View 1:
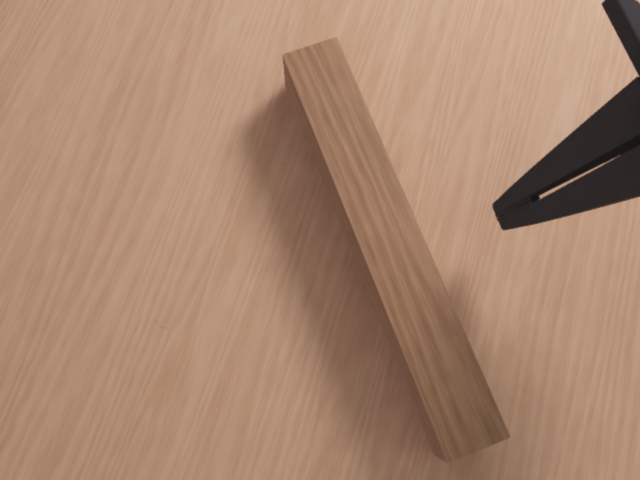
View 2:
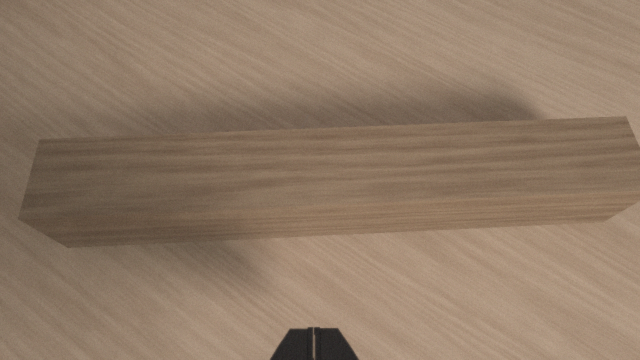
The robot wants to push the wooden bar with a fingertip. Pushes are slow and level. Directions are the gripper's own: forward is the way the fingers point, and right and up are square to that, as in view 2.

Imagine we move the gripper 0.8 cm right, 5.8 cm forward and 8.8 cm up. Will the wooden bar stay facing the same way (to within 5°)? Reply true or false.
false
